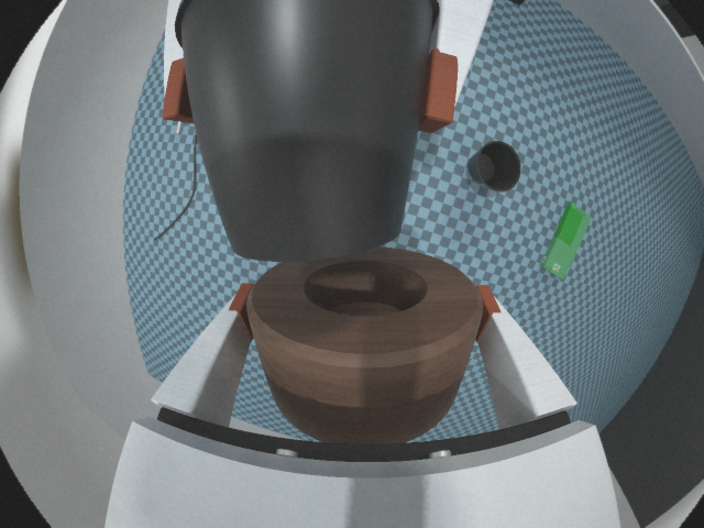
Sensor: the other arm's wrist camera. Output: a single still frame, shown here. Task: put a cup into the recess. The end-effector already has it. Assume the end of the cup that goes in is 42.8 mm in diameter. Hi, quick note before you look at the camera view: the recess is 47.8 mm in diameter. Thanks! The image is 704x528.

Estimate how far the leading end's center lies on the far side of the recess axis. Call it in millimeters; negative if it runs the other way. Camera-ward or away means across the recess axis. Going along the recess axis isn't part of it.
-25.1
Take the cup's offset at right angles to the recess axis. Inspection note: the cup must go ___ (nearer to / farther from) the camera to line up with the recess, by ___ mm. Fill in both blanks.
Farther from, 25.1 mm
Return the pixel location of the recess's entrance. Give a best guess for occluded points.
[365, 282]
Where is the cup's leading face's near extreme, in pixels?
[302, 260]
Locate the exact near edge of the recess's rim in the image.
[371, 316]
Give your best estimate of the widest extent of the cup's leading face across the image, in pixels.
169 px
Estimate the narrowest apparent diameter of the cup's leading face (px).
44 px
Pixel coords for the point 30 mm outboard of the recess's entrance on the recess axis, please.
[366, 203]
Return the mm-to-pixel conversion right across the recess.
2.6
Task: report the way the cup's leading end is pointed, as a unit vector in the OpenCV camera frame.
[0.04, 0.92, 0.40]
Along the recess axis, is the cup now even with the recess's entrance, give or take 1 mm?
No
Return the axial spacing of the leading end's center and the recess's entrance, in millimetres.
26.8 mm
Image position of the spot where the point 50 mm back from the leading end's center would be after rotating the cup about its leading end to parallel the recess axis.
[315, 42]
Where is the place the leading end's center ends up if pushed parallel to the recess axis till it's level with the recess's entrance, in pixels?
[321, 319]
